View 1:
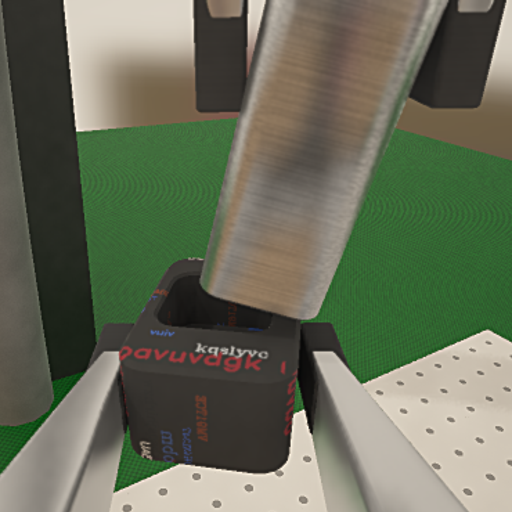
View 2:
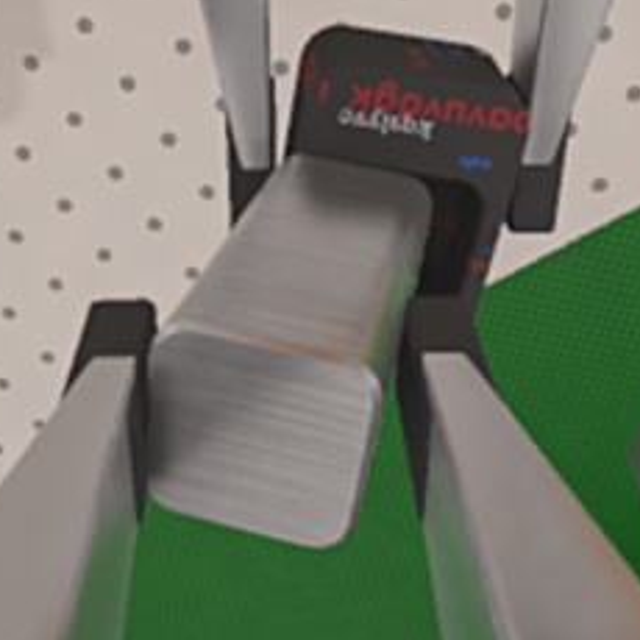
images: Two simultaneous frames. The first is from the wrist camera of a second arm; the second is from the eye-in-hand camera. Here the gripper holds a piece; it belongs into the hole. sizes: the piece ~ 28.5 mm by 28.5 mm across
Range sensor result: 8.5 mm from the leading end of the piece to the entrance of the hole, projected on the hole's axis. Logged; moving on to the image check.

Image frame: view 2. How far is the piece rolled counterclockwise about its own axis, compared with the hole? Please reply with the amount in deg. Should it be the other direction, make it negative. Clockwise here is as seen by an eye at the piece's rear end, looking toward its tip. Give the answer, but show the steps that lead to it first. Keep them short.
Across its tip, its midline runs from (272, 222) to (417, 254)
Matched to the hole, that would run from (272, 220) to (416, 255)
So it's rolled about 2° counterclockwise
Final answer: 2
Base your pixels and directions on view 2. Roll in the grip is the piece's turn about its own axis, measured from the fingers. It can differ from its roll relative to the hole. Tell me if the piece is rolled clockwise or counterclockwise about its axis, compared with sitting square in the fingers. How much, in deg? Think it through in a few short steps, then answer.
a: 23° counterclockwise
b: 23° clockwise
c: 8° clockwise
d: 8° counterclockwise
Across its tip, its midline runs from (272, 222) to (417, 254)
Square in the fingers, that would run from (271, 232) to (418, 243)
So it's rolled about 8° clockwise
Final answer: c
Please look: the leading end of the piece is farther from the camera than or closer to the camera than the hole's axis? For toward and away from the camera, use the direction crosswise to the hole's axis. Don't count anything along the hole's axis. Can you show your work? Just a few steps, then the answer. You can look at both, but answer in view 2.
View 2: tip at (343, 238), hole at (395, 246)
View 1: tip at (261, 280), hole at (219, 298)
Let g be the gap along the axis, d the offset away from view 2's camera, and s the offset to the right in view 2
s ≈ -9.0 mm
In view 2 it looks -3.6 mm out along the axis: 0.46 g + 0.89 d + 0.04 s = -3.6
In view 1 it looks 4.4 mm out along the axis: 0.87 g + 0.48 d - 0.09 s = 4.4
Solving: g = 8.6 mm, d = -8.1 mm
Final answer: Closer
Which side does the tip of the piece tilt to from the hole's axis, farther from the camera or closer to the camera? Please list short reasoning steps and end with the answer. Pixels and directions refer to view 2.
Tip at (343, 238)
50 mm back along its center line: (283, 373)
If it were straight, that would be at (366, 400)
The difference has a component of 34.3 px closer to the camera
At about 6.08 px/mm, that's 34.3 / 6.08 = 5.6 mm
Its rear end leans asin(5.6 / 50) = 6° that way, so its tip points farther from the camera
Final answer: Farther
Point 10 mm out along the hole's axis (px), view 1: (218, 264)
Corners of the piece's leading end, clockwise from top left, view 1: (217, 243), (312, 269), (313, 324), (199, 293)
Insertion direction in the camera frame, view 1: [0.02, 0.84, 0.54]
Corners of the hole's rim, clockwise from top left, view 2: (333, 163), (491, 186), (452, 322), (305, 302)
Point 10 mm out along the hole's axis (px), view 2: (401, 271)
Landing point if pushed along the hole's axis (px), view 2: (341, 218)
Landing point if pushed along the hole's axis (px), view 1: (259, 310)
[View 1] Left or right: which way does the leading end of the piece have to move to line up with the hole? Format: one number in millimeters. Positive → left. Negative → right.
10.7
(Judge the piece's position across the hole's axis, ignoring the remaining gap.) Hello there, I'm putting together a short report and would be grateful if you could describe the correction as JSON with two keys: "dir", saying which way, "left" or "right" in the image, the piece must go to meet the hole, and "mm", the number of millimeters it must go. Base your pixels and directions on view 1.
{"dir": "left", "mm": 10.7}
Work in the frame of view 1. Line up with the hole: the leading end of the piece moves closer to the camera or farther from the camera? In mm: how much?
5.6 mm farther
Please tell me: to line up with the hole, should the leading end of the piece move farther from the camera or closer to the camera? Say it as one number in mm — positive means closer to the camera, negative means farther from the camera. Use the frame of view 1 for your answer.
-5.6
